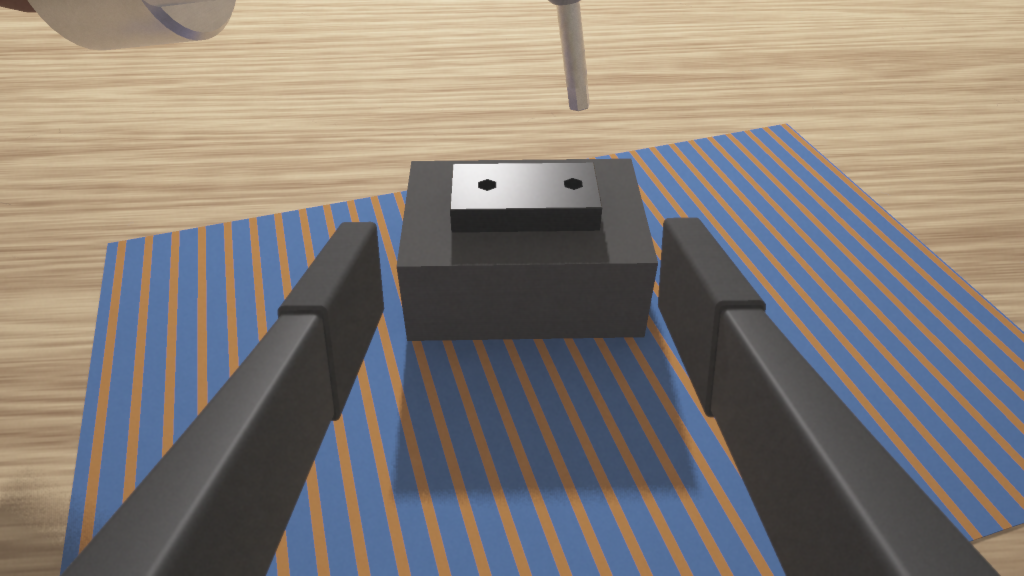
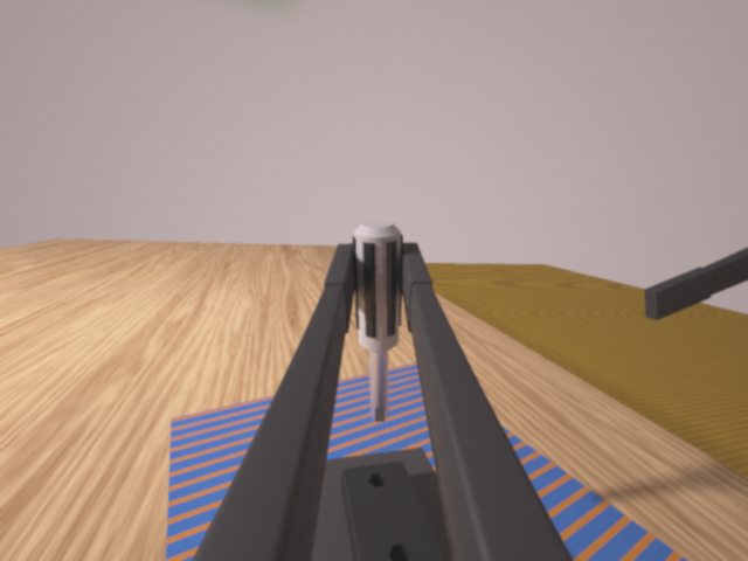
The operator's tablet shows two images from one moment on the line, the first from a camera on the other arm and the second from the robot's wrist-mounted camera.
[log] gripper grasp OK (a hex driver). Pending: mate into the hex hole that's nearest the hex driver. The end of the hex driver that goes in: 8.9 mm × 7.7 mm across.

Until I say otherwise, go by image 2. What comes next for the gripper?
Tilt the hex driver's rear end 4 degrees right and 11 degrees away from the camera, pivoting on its tip. Roll it 14 degrees counterclockwise, as seen from its rear end. Move the hex driver 1.2 mm right. Then slide it straight in.
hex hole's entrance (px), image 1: (573, 183)
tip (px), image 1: (579, 107)
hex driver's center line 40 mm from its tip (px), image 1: (568, 7)
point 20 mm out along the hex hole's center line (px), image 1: (576, 144)
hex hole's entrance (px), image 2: (377, 480)
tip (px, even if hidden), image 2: (379, 416)
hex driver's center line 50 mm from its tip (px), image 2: (378, 331)
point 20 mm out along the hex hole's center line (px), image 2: (379, 446)
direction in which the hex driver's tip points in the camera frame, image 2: [0.02, 0.92, 0.38]
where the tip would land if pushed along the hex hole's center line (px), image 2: (375, 479)
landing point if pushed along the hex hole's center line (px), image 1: (574, 182)
